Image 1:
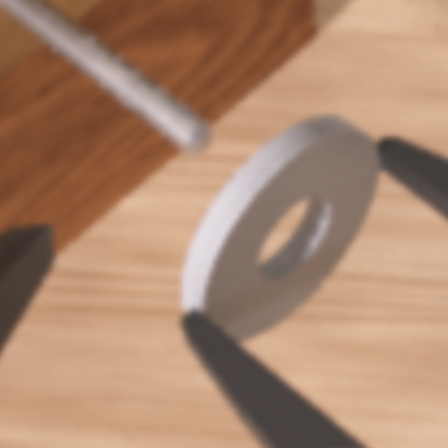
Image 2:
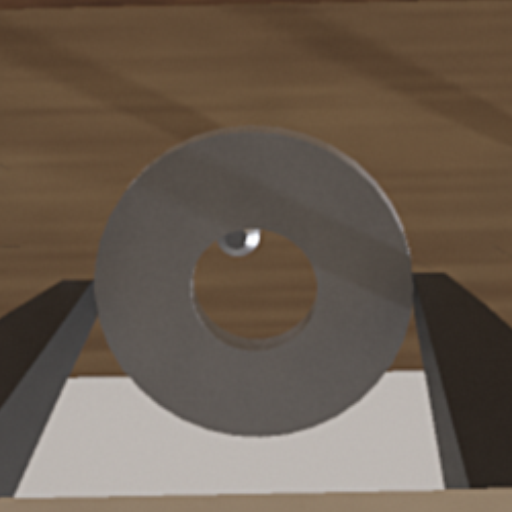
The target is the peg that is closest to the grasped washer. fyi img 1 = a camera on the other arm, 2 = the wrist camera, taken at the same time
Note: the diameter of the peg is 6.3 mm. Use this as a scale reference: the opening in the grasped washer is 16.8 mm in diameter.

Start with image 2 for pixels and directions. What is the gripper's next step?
Shift the grasped washer 4.0 mm left. Then guide it straight on.
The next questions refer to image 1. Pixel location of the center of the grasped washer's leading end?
(273, 222)
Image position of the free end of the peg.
(205, 144)
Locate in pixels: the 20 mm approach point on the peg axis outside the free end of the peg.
(288, 208)
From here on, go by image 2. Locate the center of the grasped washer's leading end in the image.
(255, 280)
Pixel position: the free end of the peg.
(236, 238)
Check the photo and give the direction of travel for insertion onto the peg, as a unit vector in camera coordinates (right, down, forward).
[0.00, -0.34, 0.94]
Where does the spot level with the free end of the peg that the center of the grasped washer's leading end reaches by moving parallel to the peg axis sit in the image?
(263, 241)
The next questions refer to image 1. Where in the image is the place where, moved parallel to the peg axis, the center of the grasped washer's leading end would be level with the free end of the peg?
(188, 156)
